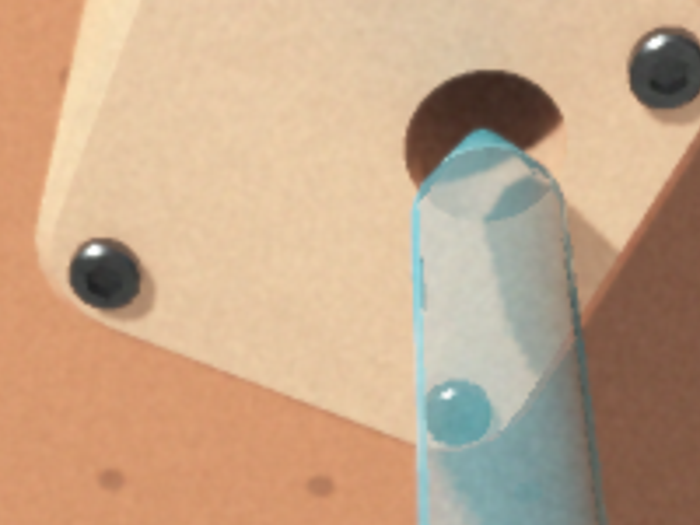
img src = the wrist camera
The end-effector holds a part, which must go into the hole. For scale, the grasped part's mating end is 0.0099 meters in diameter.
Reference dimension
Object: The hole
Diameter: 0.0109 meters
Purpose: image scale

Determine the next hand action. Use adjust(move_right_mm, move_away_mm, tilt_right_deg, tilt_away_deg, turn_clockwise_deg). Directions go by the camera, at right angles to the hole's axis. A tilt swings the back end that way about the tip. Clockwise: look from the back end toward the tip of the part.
adjust(0.2, 0.1, 0, 0, 0)
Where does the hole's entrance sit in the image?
(485, 147)
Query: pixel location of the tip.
(482, 147)
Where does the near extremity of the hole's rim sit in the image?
(480, 69)
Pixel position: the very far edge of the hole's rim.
(490, 221)
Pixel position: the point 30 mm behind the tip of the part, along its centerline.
(504, 423)
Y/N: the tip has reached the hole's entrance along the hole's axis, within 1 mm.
Yes
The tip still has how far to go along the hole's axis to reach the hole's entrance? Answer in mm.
0 mm
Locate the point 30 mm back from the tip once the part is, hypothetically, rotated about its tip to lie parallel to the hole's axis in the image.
(502, 423)
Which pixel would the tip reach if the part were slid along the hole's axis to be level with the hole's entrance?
(482, 146)
